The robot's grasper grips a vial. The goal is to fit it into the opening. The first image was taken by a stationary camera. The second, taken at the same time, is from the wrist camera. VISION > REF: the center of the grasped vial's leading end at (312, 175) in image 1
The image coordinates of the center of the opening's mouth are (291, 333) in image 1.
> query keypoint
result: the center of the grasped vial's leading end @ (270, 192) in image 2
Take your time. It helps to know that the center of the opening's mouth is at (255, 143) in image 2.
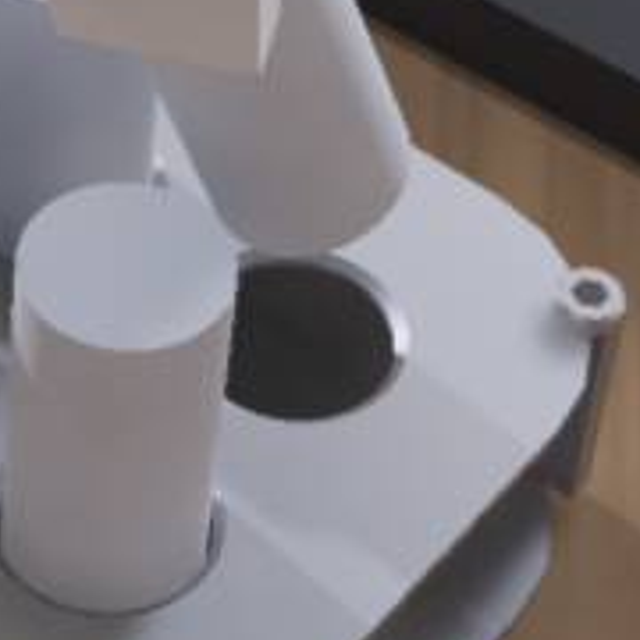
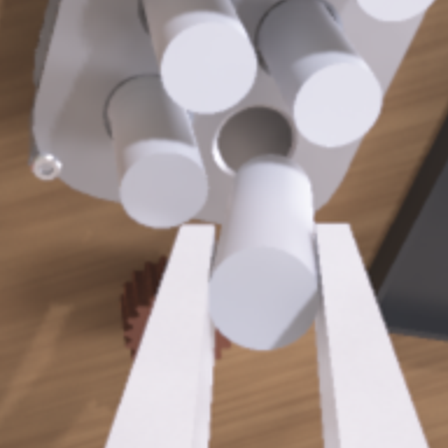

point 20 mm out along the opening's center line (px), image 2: (273, 188)
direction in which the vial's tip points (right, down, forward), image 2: [0.05, -0.38, 0.92]
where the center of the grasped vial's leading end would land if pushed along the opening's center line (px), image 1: (290, 341)
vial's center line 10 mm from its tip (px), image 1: (282, 107)
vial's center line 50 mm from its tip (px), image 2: (264, 282)

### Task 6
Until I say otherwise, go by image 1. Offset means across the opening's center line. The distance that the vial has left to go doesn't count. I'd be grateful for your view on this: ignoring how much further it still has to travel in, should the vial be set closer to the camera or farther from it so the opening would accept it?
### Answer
farther

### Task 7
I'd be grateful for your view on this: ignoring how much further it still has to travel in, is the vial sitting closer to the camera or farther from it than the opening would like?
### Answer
closer
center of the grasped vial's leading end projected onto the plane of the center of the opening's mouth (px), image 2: (251, 144)

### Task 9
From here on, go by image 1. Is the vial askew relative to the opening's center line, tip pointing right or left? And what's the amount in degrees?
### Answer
right, 18 degrees

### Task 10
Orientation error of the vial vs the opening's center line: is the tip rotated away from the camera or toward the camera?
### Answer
away

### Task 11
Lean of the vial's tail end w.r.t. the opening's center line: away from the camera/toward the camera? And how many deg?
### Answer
toward, 11 degrees
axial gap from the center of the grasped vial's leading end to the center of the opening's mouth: 21 mm
